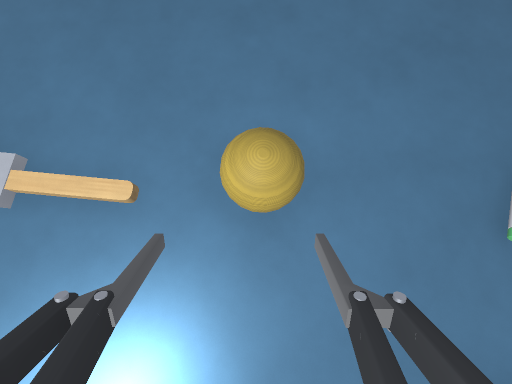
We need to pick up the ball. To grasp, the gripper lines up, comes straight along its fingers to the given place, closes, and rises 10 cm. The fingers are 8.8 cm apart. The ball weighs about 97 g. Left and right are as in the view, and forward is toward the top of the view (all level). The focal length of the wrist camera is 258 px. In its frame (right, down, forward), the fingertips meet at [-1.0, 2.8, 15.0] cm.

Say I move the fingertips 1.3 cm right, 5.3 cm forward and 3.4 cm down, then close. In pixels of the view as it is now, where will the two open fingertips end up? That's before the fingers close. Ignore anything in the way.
[202, 174] and [317, 174]

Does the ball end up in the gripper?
Yes
